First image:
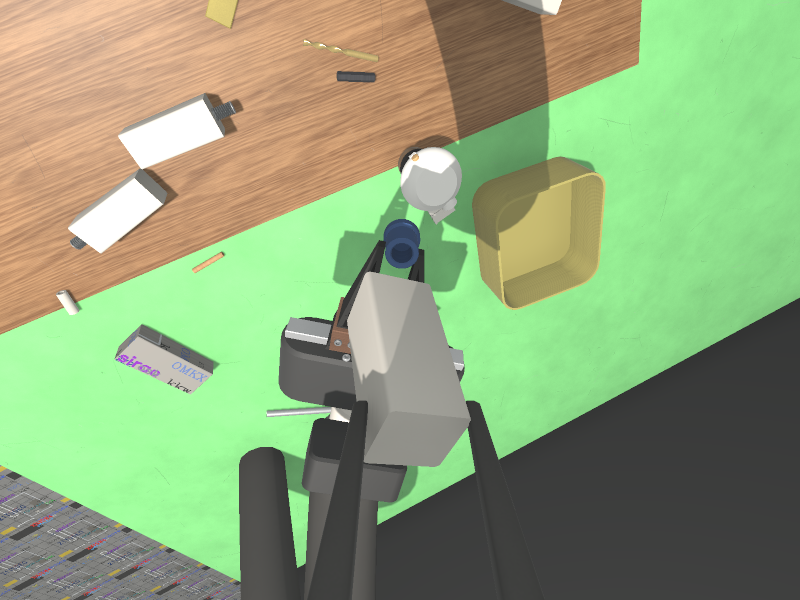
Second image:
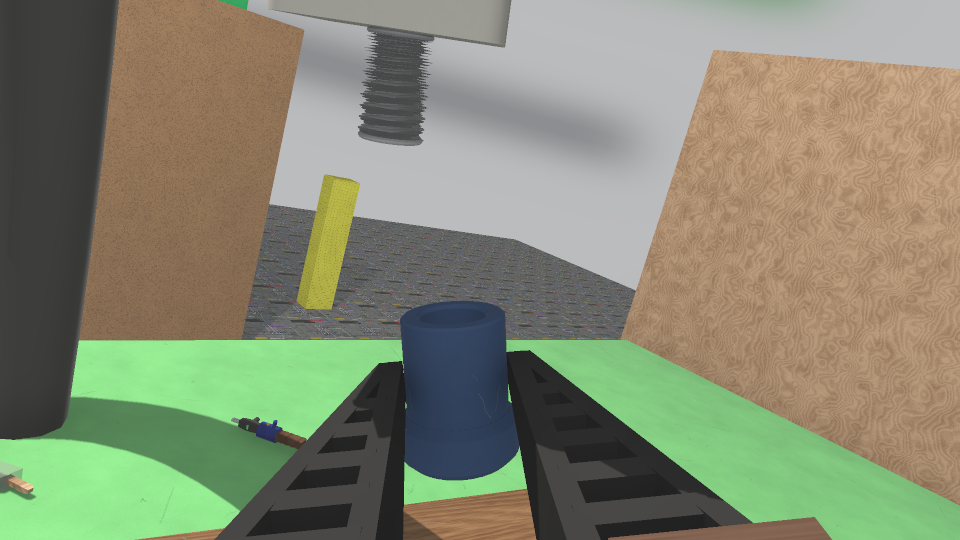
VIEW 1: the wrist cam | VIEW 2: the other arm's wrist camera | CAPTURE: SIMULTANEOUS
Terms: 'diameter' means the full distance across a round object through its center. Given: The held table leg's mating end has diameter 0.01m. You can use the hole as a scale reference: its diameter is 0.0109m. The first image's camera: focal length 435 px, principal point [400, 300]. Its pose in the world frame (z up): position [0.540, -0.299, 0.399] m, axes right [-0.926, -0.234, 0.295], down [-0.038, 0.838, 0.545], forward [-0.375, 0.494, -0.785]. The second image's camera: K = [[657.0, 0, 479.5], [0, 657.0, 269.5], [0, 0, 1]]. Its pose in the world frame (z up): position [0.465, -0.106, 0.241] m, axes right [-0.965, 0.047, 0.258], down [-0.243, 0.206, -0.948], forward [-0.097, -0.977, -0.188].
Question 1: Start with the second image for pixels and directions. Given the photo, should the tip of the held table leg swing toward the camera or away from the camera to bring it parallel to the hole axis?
Toward
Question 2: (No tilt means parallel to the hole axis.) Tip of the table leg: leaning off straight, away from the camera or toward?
Away
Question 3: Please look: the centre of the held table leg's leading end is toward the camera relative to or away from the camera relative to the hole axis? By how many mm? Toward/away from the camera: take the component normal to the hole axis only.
Toward, 2.9 mm
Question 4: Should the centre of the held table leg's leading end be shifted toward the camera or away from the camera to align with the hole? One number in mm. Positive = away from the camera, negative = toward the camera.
+2.9
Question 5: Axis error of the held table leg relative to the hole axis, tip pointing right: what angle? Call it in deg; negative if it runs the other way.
-10
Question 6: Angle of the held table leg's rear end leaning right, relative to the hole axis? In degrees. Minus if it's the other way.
+10
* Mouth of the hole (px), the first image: [401, 253]
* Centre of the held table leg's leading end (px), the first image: [383, 282]
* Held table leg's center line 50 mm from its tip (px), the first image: [400, 364]
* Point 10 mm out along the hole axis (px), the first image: [402, 262]
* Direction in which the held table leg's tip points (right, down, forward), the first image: [-0.15, -0.63, 0.76]
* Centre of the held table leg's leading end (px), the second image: [390, 139]
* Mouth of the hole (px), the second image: [452, 313]
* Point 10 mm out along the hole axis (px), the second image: [449, 253]
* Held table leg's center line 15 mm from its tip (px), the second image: [400, 34]
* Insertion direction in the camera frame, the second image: [0.05, 0.98, 0.21]
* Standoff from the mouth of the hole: 28.3 mm
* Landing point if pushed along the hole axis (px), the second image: [403, 322]
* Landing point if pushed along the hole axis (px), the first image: [385, 256]
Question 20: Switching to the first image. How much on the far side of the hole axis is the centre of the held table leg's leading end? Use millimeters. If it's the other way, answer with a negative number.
+1.7
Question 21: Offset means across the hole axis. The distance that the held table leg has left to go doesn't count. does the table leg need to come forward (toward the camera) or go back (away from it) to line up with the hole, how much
forward, 1.7 mm
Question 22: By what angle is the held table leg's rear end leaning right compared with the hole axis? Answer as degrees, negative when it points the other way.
+9
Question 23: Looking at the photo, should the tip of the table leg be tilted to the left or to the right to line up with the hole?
To the right.
